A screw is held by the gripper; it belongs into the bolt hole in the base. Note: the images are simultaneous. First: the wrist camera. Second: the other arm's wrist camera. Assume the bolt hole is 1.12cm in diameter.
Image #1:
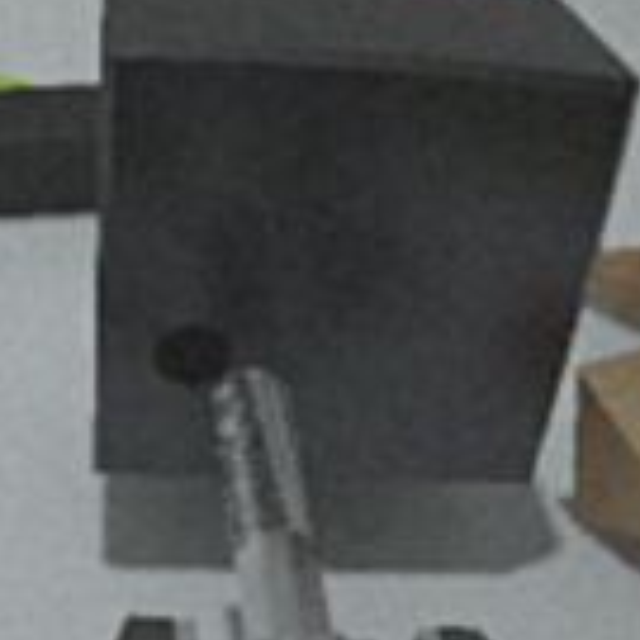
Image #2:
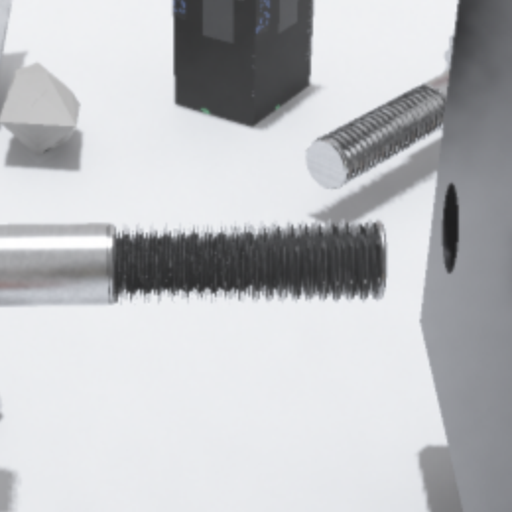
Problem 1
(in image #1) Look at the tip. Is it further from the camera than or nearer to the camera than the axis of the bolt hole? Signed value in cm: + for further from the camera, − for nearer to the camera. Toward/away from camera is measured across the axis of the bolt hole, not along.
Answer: 0.11

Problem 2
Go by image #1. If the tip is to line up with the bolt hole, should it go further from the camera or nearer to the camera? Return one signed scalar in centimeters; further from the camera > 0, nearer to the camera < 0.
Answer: -0.11
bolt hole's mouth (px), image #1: [192, 356]
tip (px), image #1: [250, 396]
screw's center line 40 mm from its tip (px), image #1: [284, 611]
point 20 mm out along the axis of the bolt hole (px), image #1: [199, 444]
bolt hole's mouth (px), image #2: [450, 228]
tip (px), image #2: [381, 260]
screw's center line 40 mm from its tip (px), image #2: [41, 265]
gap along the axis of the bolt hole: 0.93 cm
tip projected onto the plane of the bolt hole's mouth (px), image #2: [459, 260]
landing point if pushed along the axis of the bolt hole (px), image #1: [244, 357]
